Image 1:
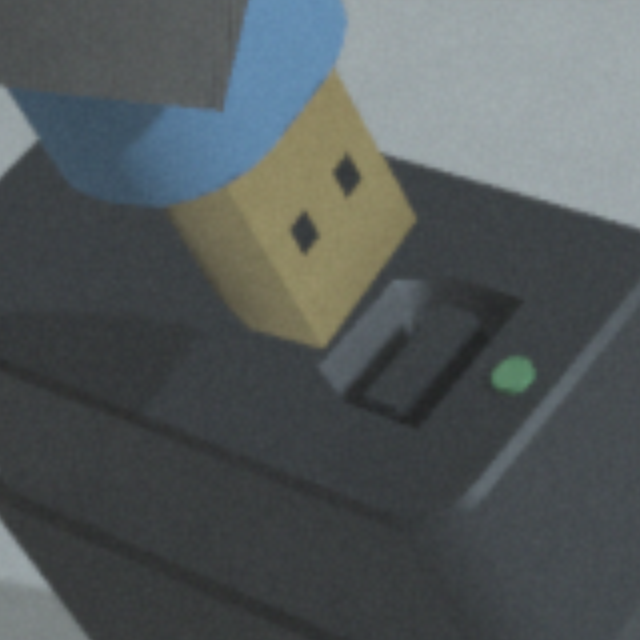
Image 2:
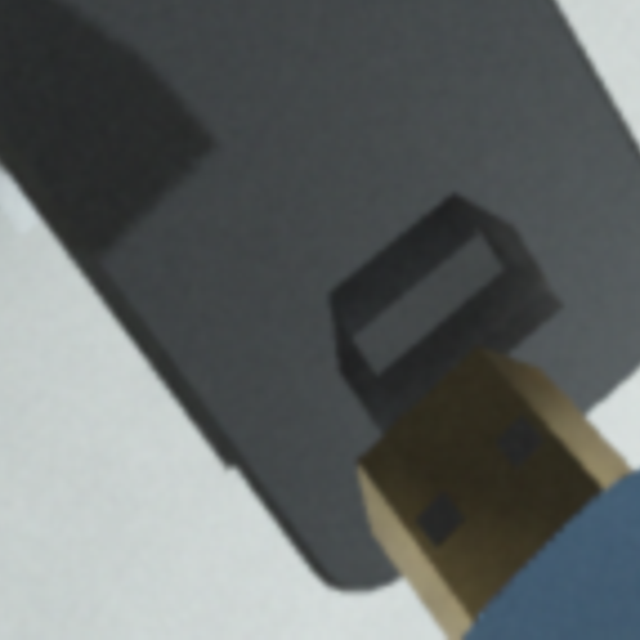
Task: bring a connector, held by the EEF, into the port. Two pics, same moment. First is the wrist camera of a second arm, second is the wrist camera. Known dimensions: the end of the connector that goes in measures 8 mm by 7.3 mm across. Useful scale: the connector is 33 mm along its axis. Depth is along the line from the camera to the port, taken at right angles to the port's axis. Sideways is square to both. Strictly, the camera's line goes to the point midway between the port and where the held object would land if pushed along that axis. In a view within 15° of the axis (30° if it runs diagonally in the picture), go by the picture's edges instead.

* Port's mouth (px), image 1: (413, 343)
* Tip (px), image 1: (312, 271)
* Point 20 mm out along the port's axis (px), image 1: (245, 45)
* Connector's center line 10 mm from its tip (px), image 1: (226, 124)
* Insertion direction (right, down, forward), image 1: [0.29, 0.72, 0.63]
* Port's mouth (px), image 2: (437, 311)
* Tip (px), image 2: (465, 456)
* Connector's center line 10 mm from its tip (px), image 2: (589, 609)
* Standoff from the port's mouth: 0.0082 m
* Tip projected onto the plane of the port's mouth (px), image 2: (380, 362)
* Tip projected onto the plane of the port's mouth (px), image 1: (379, 386)
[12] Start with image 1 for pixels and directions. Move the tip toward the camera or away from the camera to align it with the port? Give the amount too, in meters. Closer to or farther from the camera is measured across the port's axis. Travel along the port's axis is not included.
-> 0.0015 m away
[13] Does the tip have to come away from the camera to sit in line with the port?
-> Yes
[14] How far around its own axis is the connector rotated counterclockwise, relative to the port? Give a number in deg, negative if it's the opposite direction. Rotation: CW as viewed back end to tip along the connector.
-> 5.5
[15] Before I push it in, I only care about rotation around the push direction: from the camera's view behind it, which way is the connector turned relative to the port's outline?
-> Counterclockwise
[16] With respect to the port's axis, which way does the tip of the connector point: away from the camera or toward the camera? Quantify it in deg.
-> 2.9 degrees away
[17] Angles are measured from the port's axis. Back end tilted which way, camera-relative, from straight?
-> Toward the camera.
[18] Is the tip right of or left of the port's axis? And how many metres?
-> 0.0024 m left
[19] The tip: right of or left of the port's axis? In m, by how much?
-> 0.0024 m left
